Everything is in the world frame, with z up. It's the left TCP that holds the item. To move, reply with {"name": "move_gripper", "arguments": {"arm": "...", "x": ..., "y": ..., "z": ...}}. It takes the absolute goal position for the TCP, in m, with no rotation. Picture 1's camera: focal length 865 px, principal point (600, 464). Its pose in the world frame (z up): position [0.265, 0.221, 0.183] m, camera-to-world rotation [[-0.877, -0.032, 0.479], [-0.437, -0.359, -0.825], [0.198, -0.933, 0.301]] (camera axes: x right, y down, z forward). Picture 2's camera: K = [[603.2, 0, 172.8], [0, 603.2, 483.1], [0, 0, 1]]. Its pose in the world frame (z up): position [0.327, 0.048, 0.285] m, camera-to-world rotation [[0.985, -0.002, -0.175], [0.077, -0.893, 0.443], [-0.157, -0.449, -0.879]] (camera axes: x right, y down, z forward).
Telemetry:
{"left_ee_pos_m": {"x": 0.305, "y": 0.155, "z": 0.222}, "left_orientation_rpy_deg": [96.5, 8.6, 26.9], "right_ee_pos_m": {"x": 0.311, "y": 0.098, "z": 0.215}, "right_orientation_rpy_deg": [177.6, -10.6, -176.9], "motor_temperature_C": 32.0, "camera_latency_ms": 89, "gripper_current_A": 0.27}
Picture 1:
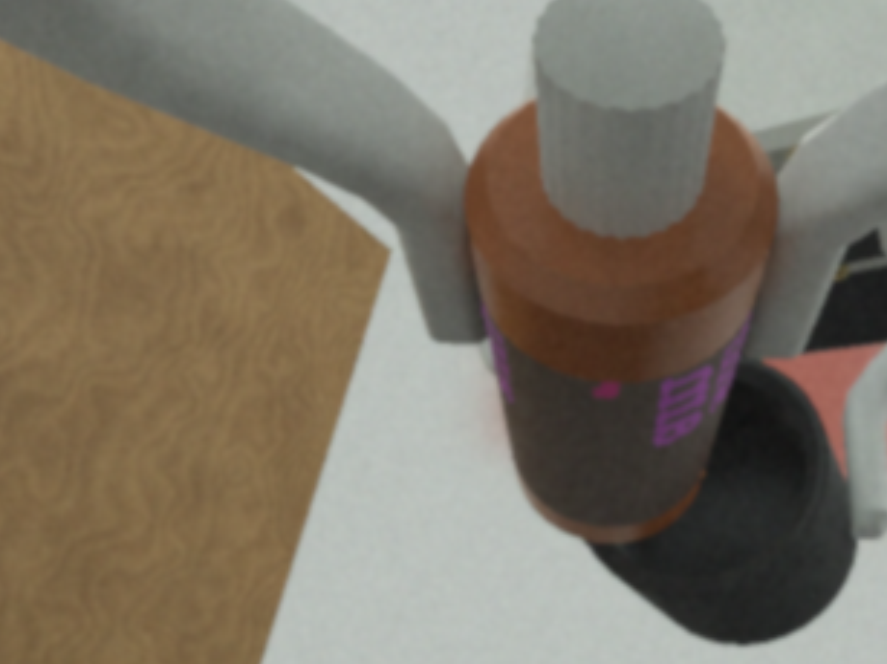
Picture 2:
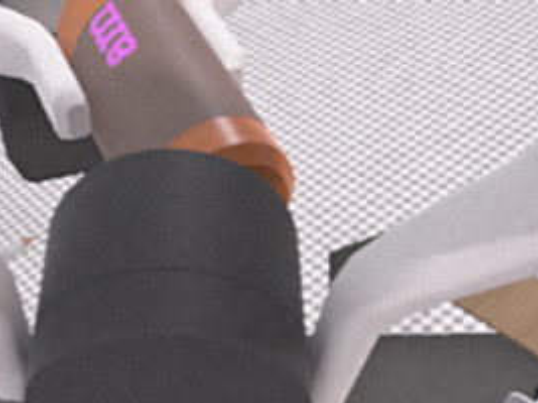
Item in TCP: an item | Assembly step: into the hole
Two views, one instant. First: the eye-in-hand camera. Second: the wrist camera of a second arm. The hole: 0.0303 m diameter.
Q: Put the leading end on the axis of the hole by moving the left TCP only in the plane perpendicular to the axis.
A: {"name": "move_gripper", "arguments": {"arm": "left", "x": 0.297, "y": 0.154, "z": 0.225}}

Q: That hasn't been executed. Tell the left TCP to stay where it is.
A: {"name": "move_gripper", "arguments": {"arm": "left", "x": 0.305, "y": 0.155, "z": 0.222}}
